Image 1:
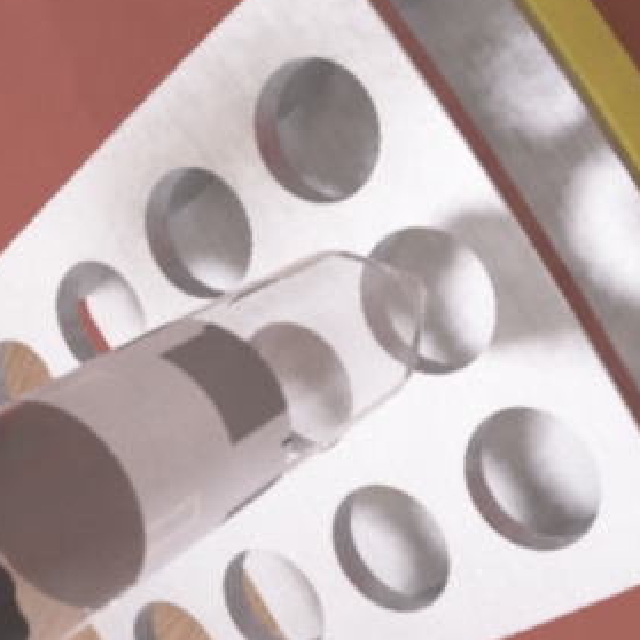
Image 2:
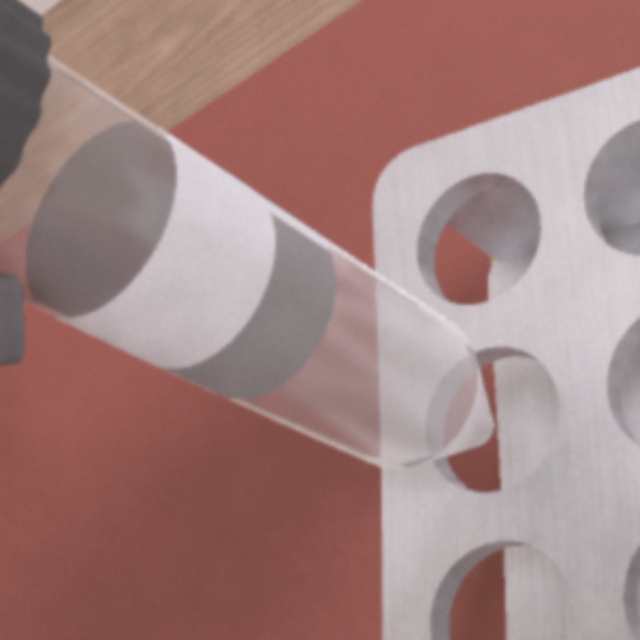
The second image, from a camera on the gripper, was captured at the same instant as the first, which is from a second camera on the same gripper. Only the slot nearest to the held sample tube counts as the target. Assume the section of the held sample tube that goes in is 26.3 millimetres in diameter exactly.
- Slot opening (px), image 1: (425, 301)
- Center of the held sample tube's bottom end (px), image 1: (408, 292)
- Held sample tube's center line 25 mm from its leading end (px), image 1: (340, 332)
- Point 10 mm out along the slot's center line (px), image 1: (396, 314)
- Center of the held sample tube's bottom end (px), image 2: (477, 428)
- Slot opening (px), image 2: (490, 418)
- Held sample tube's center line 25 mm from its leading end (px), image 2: (403, 388)
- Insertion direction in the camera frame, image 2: [0.66, 0.41, 0.63]
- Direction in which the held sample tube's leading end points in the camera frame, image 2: [0.69, 0.46, 0.57]
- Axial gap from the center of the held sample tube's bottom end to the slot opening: 4 mm
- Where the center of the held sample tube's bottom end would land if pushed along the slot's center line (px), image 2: (487, 433)
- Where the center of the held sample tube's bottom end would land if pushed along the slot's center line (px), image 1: (420, 286)
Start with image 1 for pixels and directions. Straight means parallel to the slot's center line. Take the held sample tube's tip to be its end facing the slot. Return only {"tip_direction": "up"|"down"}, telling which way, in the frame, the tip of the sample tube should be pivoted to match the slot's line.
{"tip_direction": "down"}
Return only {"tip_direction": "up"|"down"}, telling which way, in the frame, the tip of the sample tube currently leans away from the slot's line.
{"tip_direction": "up"}
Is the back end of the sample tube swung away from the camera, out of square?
No
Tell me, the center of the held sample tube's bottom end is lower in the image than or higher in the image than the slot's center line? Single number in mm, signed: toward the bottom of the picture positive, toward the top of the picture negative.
-3
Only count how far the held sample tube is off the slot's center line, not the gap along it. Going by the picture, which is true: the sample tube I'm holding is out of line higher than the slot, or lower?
higher
